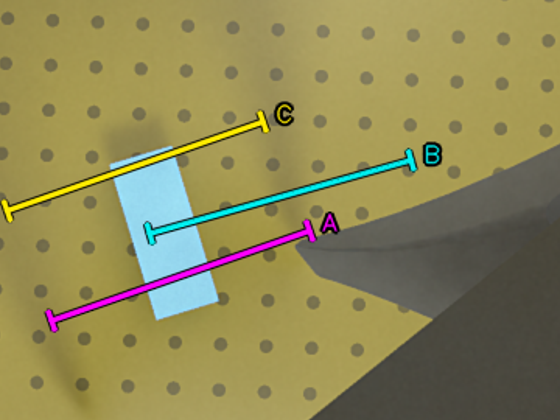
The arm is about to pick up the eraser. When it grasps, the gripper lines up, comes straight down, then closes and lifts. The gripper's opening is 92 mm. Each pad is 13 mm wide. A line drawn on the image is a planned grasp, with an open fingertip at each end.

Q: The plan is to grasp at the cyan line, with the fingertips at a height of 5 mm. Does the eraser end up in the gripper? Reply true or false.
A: false
